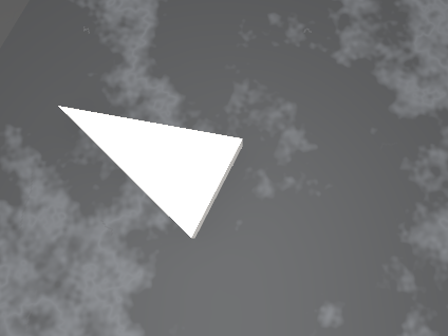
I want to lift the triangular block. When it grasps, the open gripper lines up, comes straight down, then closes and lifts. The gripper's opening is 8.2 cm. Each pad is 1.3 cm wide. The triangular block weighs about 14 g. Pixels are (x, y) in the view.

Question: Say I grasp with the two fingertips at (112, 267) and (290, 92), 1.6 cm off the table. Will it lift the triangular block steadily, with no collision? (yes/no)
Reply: no
